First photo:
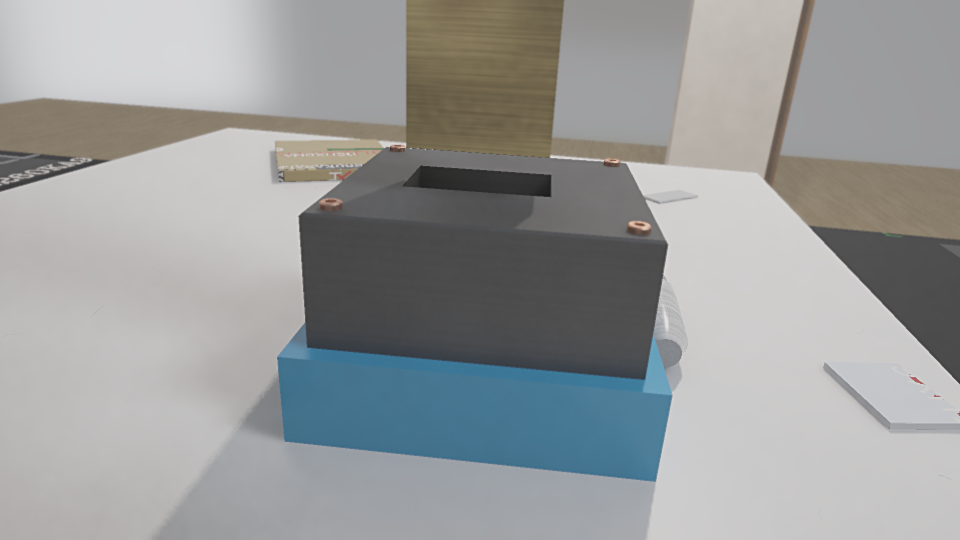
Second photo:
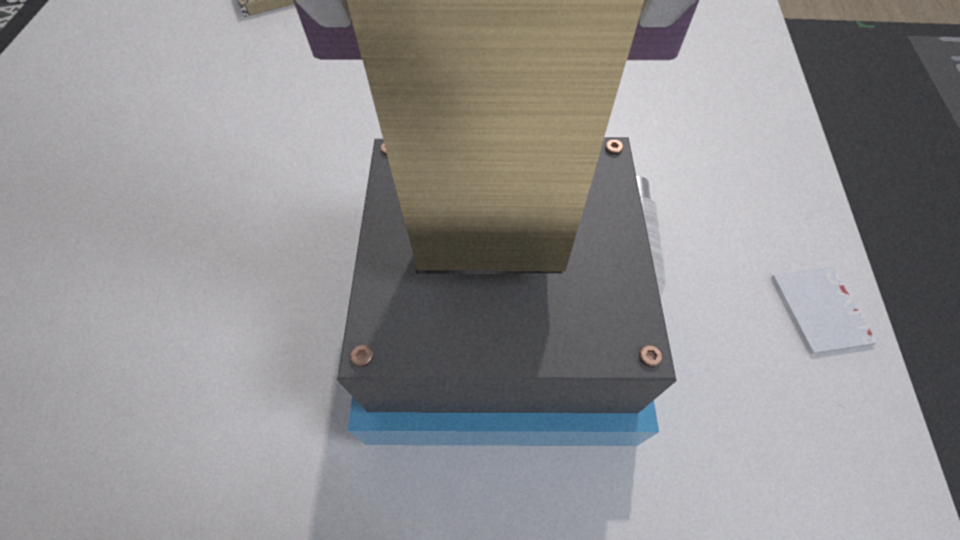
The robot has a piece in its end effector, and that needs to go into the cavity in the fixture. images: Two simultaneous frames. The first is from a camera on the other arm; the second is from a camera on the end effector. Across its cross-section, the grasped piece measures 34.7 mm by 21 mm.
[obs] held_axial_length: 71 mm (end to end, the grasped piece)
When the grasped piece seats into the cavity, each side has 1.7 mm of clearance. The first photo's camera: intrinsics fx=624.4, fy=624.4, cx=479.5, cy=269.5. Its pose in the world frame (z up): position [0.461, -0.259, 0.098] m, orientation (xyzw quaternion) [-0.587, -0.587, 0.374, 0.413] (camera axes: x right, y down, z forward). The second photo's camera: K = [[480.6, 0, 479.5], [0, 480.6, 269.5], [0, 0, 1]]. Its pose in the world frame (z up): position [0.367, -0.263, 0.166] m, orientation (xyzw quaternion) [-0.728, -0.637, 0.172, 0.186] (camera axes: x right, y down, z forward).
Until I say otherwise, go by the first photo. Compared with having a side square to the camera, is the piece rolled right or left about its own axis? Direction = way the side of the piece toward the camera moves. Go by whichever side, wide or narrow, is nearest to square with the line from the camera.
left

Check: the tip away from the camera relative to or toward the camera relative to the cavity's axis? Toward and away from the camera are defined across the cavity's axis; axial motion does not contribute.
toward

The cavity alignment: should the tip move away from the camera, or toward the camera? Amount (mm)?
away, 7.0 mm
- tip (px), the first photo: (482, 144)
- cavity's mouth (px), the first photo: (480, 180)
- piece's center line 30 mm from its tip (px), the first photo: (488, 17)
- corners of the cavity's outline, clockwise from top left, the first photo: (420, 165), (551, 174), (551, 197), (401, 186)
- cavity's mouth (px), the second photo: (489, 234)
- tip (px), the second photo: (491, 233)
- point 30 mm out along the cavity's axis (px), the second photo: (489, 157)
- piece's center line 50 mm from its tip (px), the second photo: (493, 52)
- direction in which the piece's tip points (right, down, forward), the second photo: [0.01, 0.49, 0.87]
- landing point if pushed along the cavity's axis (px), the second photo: (491, 256)
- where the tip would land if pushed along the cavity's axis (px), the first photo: (480, 186)

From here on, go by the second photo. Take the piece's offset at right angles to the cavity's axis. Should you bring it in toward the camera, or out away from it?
Out away from it

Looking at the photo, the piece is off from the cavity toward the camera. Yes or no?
Yes
